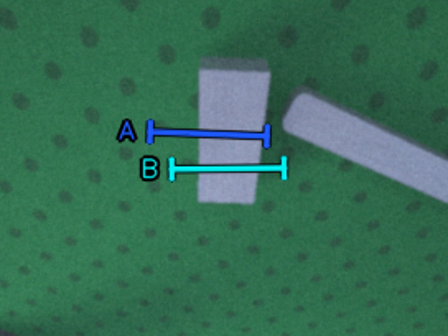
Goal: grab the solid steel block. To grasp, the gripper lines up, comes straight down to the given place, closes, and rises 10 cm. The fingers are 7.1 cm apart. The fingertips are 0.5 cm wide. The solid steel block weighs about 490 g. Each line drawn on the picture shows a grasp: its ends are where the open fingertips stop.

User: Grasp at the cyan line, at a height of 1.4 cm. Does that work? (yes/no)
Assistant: yes
